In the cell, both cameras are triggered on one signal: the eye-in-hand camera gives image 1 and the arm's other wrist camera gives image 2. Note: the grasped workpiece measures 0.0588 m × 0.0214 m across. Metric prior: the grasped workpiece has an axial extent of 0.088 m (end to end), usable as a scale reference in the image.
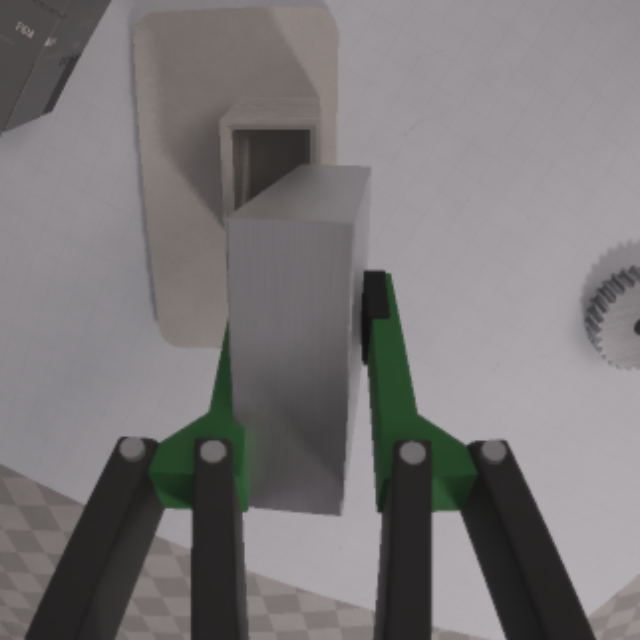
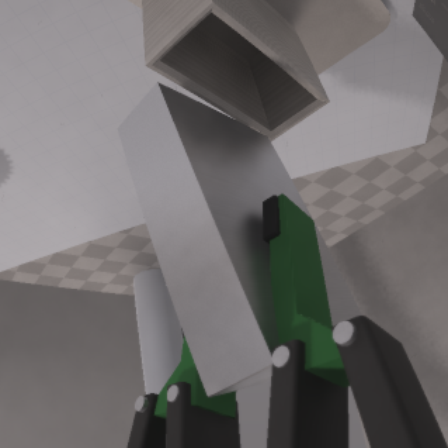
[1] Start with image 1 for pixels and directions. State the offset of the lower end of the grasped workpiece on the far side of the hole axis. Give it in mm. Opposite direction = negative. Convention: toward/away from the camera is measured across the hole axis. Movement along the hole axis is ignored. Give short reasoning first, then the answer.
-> Image 1: tip at (334, 258), hole at (271, 223)
Image 2: tip at (199, 131), hole at (246, 83)
Let g be the gap along the axis, d the offset away from image 1's camera, and s the offset to the right in image 1
s ≈ 20.9 mm
In image 1 it looks 6.7 mm out along the axis: 0.34 g + 0.93 d - 0.14 s = 6.7
In image 2 it looks 11.5 mm out along the axis: 0.68 g - 0.66 d + 0.31 s = 11.5
Solving: g = 12.9 mm, d = 5.6 mm
Answer: 5.6
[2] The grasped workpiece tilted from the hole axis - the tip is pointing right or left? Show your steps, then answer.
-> Tip at (334, 258)
50 mm back along its center line: (315, 311)
If it were straight, that would be at (339, 338)
The difference has a component of 26.8 px left
At about 4.17 px/mm, that's 26.8 / 4.17 = 6.4 mm
Its back end leans asin(6.4 / 50) = 7° that way, so its tip points right
Answer: Right
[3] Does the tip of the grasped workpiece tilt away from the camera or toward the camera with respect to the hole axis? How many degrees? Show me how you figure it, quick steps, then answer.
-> If it were straight, the grasped workpiece would be seen about 23° from end-on
It's seen about 16° from end-on
Its back end leans 23 - 16 = 7° toward the camera, so its tip points away from the camera
Answer: Away, 7°
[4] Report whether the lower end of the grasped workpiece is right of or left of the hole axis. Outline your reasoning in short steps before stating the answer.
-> Tip at (334, 258), hole at (271, 223)
Gap along the axis ≈ 12.8 mm
Pushed straight in, it lands at (333, 243)
Its miss has a component of 62.4 px right
Scale that way ≈ 2.99 px/mm
Offset = 62.4 / 2.99 = 20.9 mm
Answer: Right
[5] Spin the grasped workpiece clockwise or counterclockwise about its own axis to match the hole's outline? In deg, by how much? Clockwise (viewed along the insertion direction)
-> 0°
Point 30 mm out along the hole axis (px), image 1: (264, 258)
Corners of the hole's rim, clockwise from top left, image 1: (230, 131), (309, 130), (309, 307), (238, 307)
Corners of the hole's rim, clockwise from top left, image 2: (159, 63), (212, 15), (318, 102), (272, 134)
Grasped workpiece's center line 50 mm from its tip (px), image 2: (252, 248)
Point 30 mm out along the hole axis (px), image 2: (265, 142)
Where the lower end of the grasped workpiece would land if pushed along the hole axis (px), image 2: (195, 106)
